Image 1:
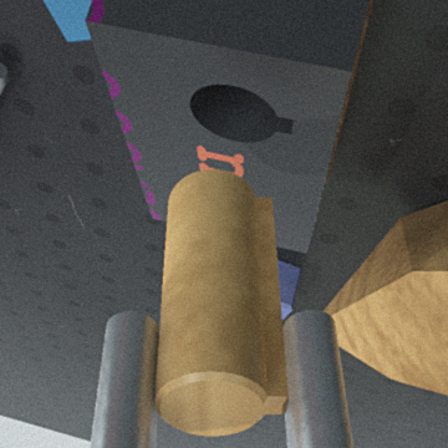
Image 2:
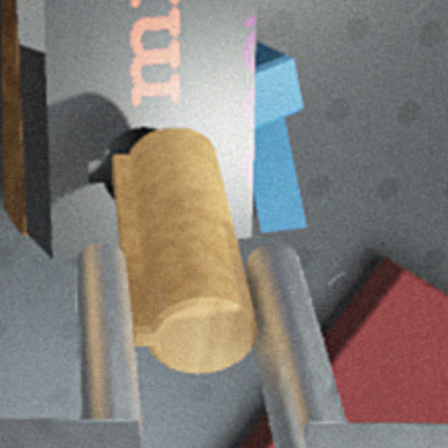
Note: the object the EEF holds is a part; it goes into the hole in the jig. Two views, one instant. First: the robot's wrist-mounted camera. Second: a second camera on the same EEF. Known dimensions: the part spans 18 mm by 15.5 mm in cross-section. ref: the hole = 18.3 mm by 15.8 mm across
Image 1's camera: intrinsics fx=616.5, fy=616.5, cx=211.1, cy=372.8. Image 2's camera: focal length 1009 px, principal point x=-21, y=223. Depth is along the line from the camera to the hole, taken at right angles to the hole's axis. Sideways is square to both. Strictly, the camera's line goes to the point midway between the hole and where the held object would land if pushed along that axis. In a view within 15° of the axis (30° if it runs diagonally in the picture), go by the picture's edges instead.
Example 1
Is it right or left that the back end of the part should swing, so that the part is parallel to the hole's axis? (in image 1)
left

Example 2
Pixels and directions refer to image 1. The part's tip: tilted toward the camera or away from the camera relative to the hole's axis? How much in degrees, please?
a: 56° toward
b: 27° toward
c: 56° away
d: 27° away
d

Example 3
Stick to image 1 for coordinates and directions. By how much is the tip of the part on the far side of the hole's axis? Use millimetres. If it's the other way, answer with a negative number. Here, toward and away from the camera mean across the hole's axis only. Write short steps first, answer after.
Image 1: tip at x=212, y=204, hole at x=233, y=115
Image 2: tip at x=171, y=160, hole at x=141, y=167
Let g be the gap along the axis, d the offset away from image 1's camera, and s the offset to the right in image 1
s ≈ 0.7 mm
In image 1 it looks 14.8 mm out along the axis: 0.84 g + 0.54 d = 14.8
In image 2 it looks -3.6 mm across the axis (down is positive): -0.93 d + 0.37 s = -3.6
Solving: g = 15.0 mm, d = 4.1 mm
Answer: +4.1

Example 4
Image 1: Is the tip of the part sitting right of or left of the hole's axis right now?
right

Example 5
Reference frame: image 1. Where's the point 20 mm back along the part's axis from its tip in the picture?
x=212, y=287

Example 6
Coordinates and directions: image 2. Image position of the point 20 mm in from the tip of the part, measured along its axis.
x=184, y=235

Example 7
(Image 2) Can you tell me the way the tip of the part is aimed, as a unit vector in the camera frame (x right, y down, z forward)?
[0.04, -0.64, 0.77]

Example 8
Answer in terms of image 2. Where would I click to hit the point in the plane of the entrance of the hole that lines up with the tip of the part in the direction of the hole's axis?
x=141, y=146

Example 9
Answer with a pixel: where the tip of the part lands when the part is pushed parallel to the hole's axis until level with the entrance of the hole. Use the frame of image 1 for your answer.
x=233, y=129

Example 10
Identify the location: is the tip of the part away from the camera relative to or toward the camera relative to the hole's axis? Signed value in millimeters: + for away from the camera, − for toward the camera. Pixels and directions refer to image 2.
-2.1

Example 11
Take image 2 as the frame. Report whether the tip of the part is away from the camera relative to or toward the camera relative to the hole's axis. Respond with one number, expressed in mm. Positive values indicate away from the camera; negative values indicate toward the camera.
-2.1

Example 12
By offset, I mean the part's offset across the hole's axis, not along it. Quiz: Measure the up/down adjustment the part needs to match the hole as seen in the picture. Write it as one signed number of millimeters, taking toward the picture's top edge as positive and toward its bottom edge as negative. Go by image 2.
-3.6 mm
